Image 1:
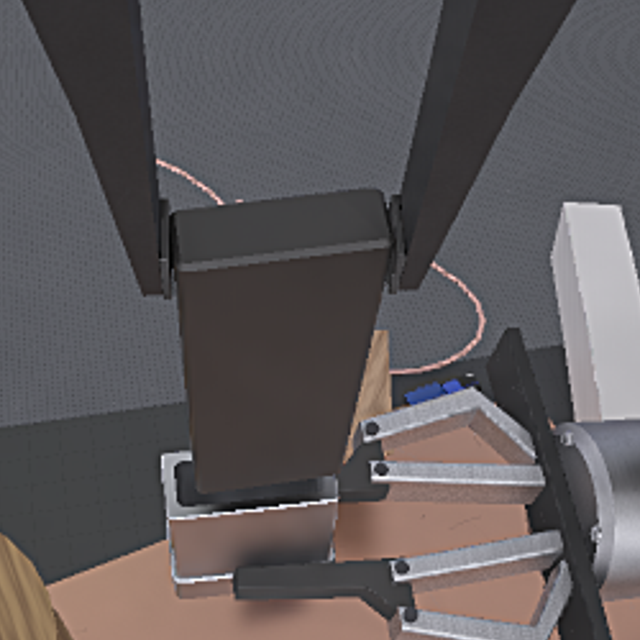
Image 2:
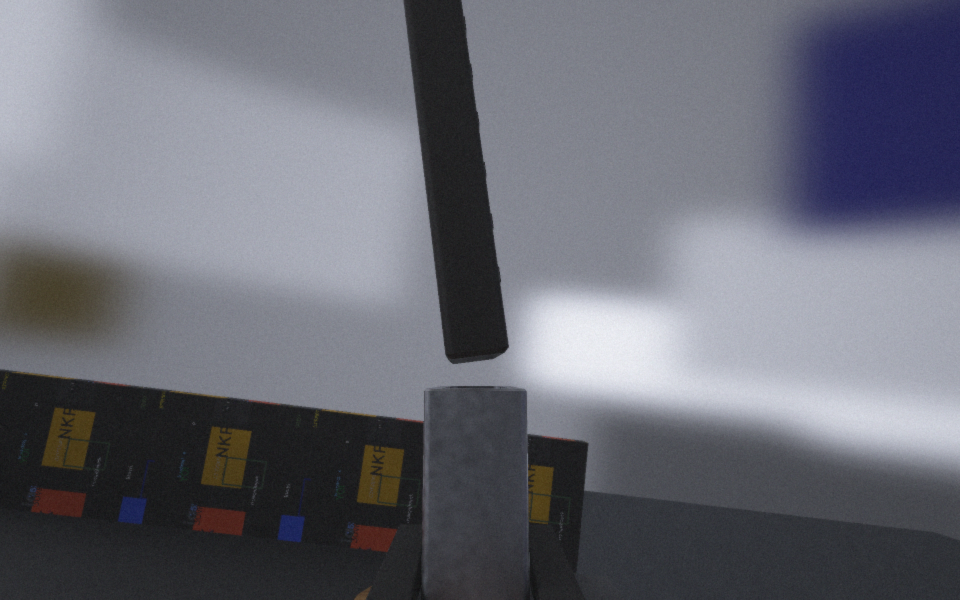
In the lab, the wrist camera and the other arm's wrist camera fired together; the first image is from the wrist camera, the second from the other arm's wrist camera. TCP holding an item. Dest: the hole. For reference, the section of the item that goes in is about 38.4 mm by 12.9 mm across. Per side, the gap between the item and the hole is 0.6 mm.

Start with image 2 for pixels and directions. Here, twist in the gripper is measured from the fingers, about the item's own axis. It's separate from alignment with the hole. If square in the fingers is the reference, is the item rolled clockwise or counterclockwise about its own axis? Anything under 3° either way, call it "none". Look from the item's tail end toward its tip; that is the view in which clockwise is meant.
Counterclockwise
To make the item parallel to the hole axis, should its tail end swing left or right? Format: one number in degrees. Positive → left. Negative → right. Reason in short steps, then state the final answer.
Tip at (475, 359)
50 mm back along its center line: (449, 157)
If it were straight, that would be at (475, 156)
The difference has a component of 25.6 px left
At about 4.04 px/mm, that's 25.6 / 4.04 = 6.3 mm
Its tail end leans asin(6.3 / 50) = 7° that way, so its tip points right
Answer: -7
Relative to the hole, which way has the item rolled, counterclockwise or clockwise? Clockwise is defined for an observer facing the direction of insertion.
Counterclockwise
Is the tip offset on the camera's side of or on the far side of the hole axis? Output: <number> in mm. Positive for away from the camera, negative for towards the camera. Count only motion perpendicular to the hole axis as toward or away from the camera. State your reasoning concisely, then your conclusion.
Image 2: tip at (475, 359), hole at (475, 387)
Image 1: tip at (266, 463), hole at (248, 476)
Let g be the gap along the axis, d the offset away from image 2's camera, and s the offset to the right in image 2
s ≈ 0.0 mm
In image 2 it looks 6.4 mm out along the axis: 1.0 g + 0.01 d = 6.4
In image 1 it looks 4.7 mm across the axis (right is positive): -0.99 d - 0.1 s = 4.7
Solving: g = 6.4 mm, d = -4.7 mm
Answer: -4.7
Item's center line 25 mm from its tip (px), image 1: (269, 425)
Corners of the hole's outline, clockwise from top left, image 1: (173, 462), (317, 445), (326, 491), (177, 508)
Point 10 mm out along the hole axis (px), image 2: (475, 345)
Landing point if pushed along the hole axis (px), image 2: (475, 387)
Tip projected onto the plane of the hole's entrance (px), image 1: (266, 474)
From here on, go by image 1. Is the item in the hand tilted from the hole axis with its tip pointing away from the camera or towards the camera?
Away
